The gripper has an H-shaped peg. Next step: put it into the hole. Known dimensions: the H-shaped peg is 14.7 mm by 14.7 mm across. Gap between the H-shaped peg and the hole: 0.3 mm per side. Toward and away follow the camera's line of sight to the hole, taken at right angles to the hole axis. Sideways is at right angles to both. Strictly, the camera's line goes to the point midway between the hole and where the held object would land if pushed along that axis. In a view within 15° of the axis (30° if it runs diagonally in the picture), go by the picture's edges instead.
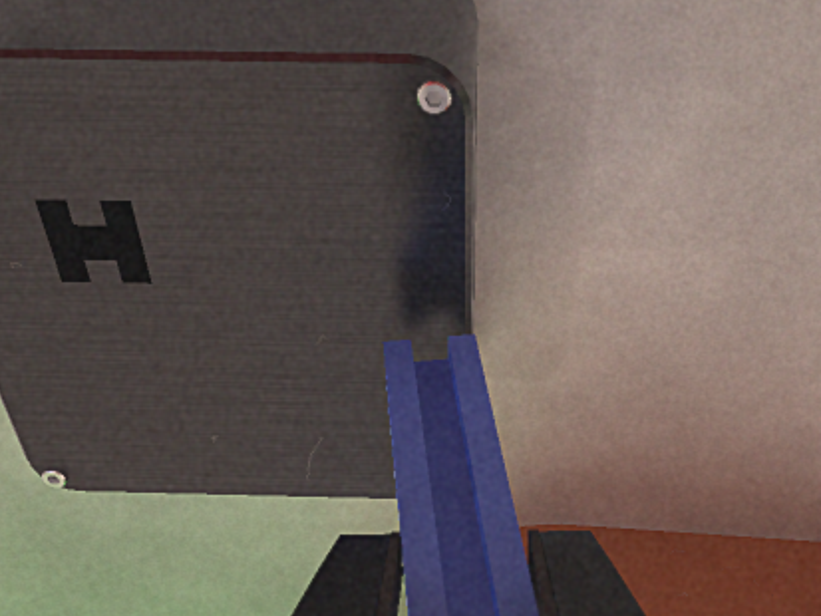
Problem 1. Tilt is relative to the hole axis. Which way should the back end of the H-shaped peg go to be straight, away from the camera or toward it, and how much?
Away from the camera, 4.4 degrees.
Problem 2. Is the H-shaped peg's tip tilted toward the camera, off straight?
No.
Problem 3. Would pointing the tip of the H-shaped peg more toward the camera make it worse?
No
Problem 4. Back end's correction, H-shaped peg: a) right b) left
b
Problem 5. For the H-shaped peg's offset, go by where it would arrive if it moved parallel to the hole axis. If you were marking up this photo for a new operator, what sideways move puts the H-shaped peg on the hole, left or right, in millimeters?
Left, 57.3 mm
